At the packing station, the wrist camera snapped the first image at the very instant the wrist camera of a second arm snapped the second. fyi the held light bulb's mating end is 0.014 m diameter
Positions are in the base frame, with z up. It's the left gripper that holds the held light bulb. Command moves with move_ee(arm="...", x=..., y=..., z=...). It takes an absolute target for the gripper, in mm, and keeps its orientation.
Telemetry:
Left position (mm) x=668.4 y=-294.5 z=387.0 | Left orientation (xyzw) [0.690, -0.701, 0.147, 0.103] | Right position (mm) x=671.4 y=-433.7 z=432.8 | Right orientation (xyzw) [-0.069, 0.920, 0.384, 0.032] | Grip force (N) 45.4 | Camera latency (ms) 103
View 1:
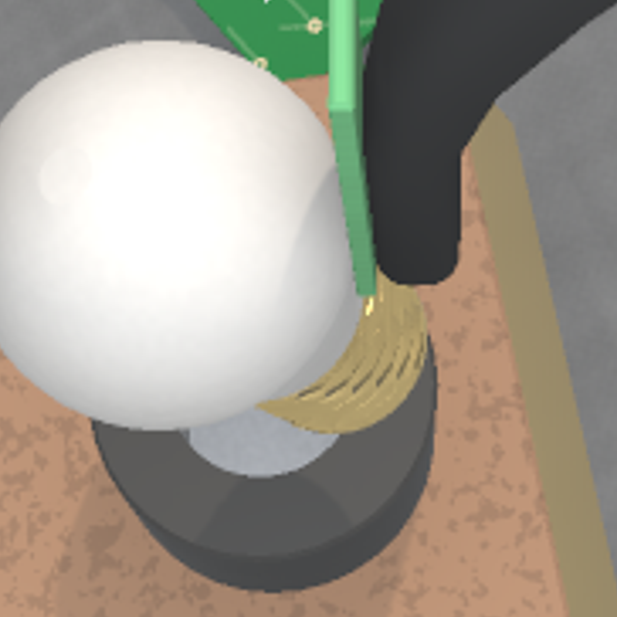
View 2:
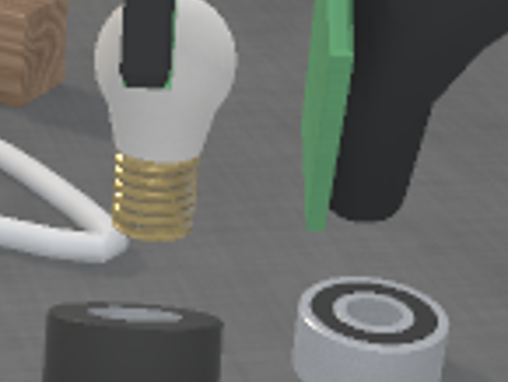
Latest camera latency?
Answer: 103 ms
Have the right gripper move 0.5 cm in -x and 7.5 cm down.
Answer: move_ee(arm="right", x=666.4, y=-433.7, z=357.8)
